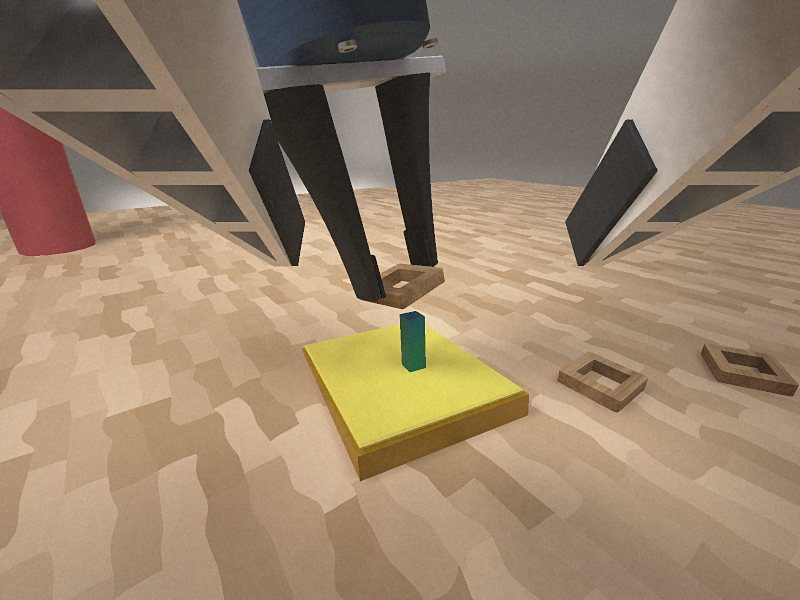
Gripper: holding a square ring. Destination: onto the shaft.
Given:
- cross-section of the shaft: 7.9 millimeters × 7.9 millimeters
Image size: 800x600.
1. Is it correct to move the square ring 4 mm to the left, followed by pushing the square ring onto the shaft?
No. That move goes the wrong way. Tilt the square ring's back end 10° to the right and 6° away from the viewer, pivoting on its leading end. Twist it 19° clockwise, as seen from its back end. Move the square ring 4 mm to the right. Then push it straight on.
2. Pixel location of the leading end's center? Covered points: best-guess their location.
(402, 290)
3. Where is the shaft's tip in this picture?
(412, 315)
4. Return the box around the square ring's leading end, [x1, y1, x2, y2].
[359, 275, 446, 310]
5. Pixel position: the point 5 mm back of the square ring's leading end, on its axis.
(399, 279)
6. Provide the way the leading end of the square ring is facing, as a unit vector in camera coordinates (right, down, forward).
[0.22, 0.89, 0.40]
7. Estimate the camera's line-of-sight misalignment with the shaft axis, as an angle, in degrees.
69°
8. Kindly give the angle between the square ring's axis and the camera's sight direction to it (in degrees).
68°
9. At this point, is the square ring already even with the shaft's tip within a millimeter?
No
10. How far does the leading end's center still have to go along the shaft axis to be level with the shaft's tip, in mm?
10 mm
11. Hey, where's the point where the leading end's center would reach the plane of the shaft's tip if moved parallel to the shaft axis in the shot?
(403, 313)
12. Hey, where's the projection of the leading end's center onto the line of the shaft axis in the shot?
(411, 292)
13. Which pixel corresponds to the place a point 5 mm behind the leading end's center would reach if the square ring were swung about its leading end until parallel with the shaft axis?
(401, 279)
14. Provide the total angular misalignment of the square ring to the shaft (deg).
12°
